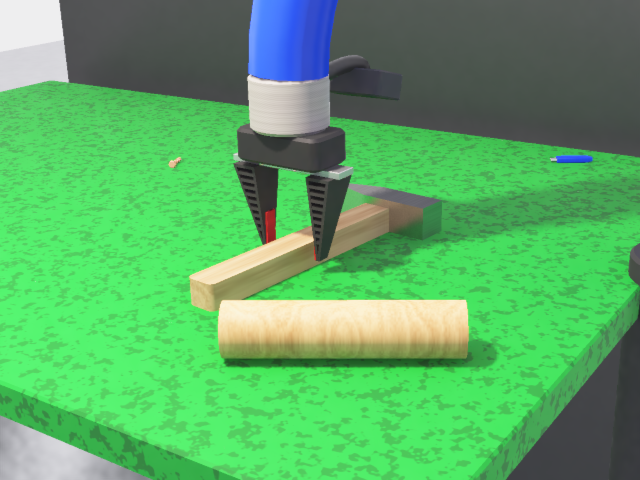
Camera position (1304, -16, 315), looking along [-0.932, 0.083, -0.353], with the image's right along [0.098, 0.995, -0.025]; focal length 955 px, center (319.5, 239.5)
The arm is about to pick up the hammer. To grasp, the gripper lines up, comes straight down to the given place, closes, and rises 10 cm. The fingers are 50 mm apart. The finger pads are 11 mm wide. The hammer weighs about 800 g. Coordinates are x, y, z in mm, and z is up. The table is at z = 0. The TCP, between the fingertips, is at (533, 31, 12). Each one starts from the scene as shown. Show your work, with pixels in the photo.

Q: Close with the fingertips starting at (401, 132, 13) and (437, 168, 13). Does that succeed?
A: Open fingertips: (385, 198) and (427, 207)
Their height above the table: 13 mm
Way in: clear.
Between the pads: nothing. They close 11 mm to the side of it.
Answer: No.

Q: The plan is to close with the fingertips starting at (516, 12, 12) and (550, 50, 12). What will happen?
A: Open fingertips: (272, 246) and (318, 258)
Their height above the table: 12 mm
Way in: clear.
The fingers overlap it by 11 mm from their tips.
Width at the pads: 28 mm
Once gripped, the pads press on it about 5° from head-on.
Weight: about 800 g
Center of mass: (380, 214), 119 mm horizontally from the middle of where it's gripped
That's more twist than the pads can resist.
Answer: It swings in the fingers, since they grip too far from its center of mass.
